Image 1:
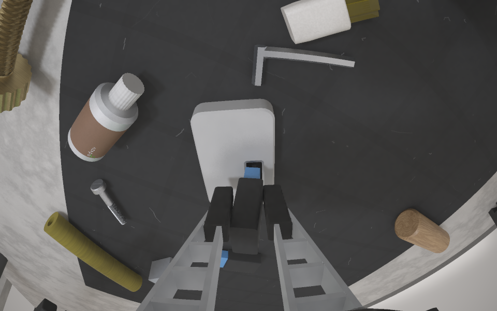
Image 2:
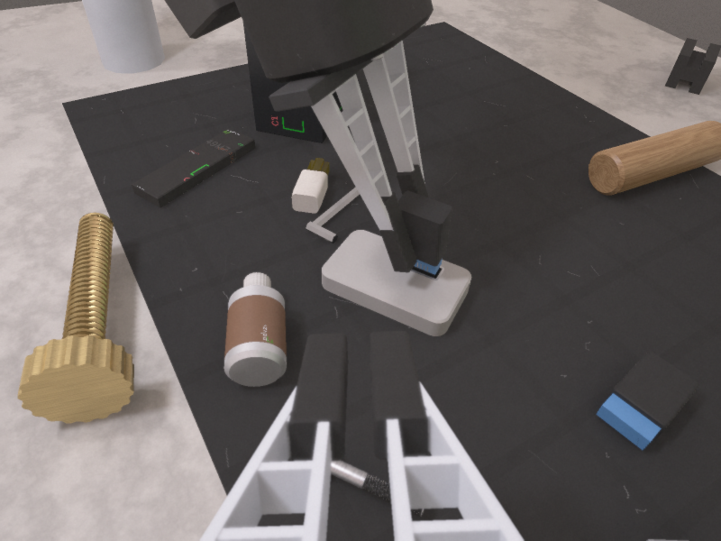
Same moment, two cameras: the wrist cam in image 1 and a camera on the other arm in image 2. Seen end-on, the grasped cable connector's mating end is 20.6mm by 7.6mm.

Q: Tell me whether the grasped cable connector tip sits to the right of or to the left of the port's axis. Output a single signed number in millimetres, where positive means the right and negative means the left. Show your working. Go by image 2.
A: Tip at (419, 261), port at (419, 266)
Gap along the axis ≈ 3.7 mm
Pushed straight in, it lands at (418, 266)
Its miss has a component of 1.0 px to the left
Scale that way ≈ 2.02 px/mm
Offset = 1.0 / 2.02 = 0.5 mm
So: -0.5
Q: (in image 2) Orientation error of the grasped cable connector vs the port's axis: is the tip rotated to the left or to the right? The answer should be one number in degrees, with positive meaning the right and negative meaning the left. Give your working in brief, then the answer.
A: Tip at (419, 261)
30 mm back along its center line: (422, 219)
If it were straight, that would be at (426, 214)
The difference has a component of 3.0 px to the left
At about 2.23 px/mm, that's 3.0 / 2.23 = 1.3 mm
Its back end leans asin(1.3 / 30) = 2° that way, so its tip points to the right
So: +2
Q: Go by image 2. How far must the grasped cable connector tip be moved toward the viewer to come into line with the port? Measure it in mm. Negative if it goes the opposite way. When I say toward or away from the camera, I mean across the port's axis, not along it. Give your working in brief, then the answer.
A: Image 2: tip at (419, 261), port at (419, 266)
Image 1: tip at (253, 181), port at (254, 176)
Let g be the gap along the axis, d the offset away from image 2's camera, and s the offset to the right in image 2
s ≈ -0.5 mm
In image 2 it looks 2.1 mm out along the axis: 0.72 g + 0.7 d = 2.1
In image 1 it looks -0.9 mm across the axis (right is positive): 0.95 d + 0.31 s = -0.9
Solving: g = 3.7 mm, d = -0.8 mm
So: -0.8
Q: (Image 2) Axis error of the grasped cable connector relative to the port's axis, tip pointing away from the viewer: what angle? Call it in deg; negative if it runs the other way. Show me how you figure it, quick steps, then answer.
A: Tip at (419, 261)
30 mm back along its center line: (422, 219)
If it were straight, that would be at (426, 214)
The difference has a component of 5.6 px toward the viewer
At about 1.4 px/mm, that's 5.6 / 1.4 = 4.0 mm
Its back end leans asin(4.0 / 30) = 8° that way, so its tip points away from the viewer
So: +8
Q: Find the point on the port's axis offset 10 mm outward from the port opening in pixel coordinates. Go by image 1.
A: (255, 189)
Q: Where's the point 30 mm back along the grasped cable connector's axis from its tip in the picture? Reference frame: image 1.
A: (246, 227)
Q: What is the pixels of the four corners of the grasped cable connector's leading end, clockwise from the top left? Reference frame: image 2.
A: (403, 248), (441, 264), (435, 274), (396, 259)
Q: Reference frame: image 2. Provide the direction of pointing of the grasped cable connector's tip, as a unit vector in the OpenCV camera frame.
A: [0.04, 0.62, 0.79]
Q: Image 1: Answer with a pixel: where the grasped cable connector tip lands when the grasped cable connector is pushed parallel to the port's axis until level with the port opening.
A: (253, 176)
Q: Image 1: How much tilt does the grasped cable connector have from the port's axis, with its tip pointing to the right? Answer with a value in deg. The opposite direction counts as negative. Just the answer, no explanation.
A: +8
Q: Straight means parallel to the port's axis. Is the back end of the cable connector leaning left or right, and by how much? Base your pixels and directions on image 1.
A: Left, 8°
